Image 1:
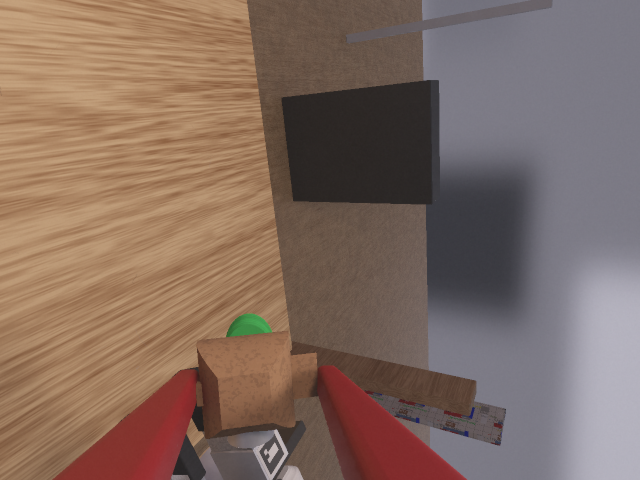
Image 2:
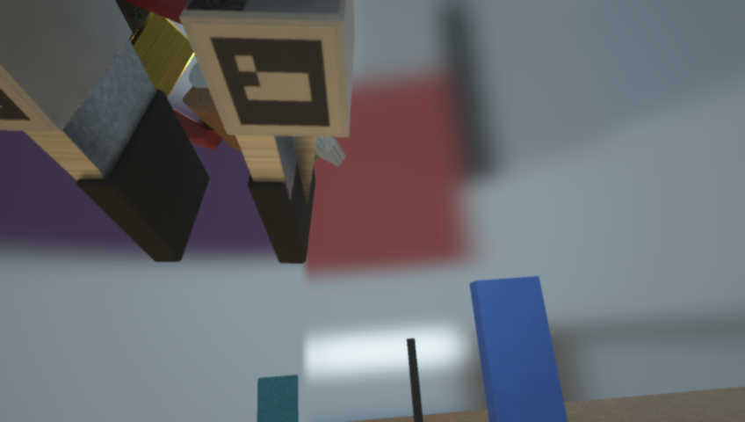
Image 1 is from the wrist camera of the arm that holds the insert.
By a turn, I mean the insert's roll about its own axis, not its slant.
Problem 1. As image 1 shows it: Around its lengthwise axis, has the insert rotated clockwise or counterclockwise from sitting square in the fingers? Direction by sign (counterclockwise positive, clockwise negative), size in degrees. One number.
5
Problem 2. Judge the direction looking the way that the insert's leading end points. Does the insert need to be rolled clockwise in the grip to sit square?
yes
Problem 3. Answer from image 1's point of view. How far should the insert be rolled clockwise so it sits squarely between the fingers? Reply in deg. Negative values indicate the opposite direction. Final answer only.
5
